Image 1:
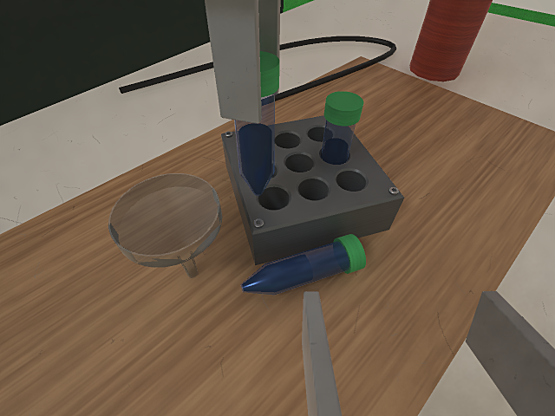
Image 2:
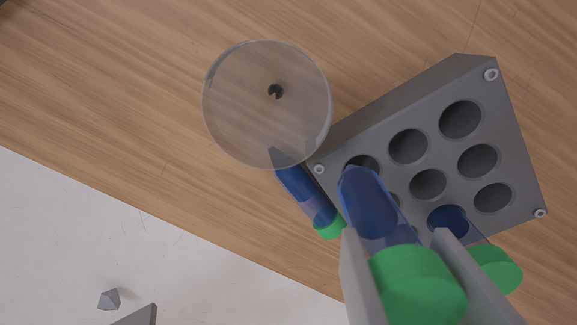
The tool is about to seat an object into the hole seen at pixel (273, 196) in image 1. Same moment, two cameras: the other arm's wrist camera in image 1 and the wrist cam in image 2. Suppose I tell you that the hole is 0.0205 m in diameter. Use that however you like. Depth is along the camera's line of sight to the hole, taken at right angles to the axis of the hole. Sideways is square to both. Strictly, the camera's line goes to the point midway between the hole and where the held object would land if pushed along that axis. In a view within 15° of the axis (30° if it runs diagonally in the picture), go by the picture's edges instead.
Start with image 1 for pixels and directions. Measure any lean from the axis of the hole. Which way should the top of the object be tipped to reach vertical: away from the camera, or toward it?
toward

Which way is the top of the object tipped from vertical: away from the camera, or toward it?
away

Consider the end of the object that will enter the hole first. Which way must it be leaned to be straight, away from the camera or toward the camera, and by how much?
Away from the camera, 3°

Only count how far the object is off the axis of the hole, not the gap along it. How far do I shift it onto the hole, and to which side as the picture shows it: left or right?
9.8 mm to the right

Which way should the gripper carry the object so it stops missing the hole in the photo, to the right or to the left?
It should carry it to the right.

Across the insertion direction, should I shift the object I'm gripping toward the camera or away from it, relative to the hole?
I should shift it away from the camera.

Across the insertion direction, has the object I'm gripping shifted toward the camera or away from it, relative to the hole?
It has shifted toward the camera.
